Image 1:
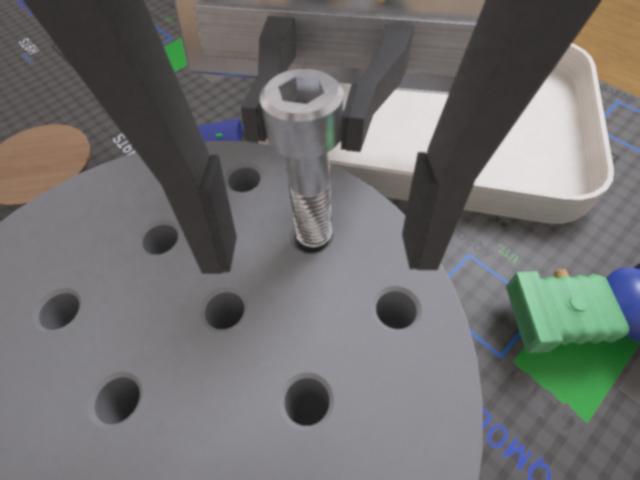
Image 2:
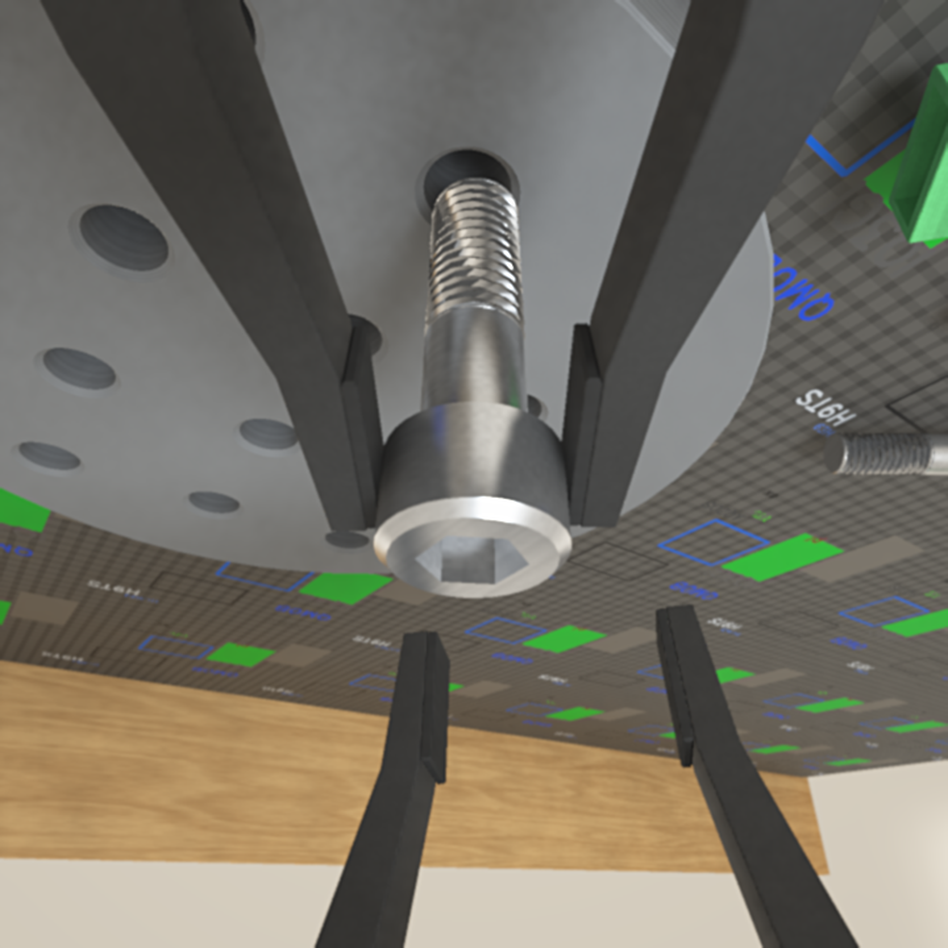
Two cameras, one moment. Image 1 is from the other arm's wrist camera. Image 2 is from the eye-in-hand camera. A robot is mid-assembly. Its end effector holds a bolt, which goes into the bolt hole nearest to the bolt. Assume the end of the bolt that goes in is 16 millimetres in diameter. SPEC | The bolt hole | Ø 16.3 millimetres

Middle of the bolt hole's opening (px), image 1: [311, 235]
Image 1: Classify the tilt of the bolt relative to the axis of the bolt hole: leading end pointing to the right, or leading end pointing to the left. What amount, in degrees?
Left, 0.5 degrees
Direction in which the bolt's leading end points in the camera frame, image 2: [0.01, -0.82, 0.57]
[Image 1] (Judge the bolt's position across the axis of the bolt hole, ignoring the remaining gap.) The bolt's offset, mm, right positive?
1 mm
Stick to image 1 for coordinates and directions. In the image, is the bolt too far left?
No
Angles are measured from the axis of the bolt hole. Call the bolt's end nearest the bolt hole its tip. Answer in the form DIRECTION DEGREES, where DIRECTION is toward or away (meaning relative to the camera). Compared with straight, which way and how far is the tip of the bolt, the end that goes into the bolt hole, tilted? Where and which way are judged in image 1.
toward 3.2
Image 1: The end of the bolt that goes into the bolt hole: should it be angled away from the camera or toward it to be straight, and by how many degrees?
Away from the camera, 3.2°
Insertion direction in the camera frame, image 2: [0.00, -0.86, 0.52]
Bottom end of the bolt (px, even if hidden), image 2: [475, 214]
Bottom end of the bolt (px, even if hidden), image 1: [313, 232]
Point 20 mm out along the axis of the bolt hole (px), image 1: [308, 208]
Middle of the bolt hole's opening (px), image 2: [467, 195]
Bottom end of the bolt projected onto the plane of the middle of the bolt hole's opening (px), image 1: [314, 237]
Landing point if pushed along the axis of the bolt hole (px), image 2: [475, 200]
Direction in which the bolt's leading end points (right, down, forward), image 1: [0.04, 0.58, 0.81]
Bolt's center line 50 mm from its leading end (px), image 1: [306, 144]
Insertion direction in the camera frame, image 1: [0.04, 0.53, 0.85]
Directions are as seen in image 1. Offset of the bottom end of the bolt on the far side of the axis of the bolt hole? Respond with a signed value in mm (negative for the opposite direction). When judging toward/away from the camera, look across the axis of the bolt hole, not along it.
-1
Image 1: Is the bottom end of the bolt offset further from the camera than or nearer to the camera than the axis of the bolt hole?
Nearer
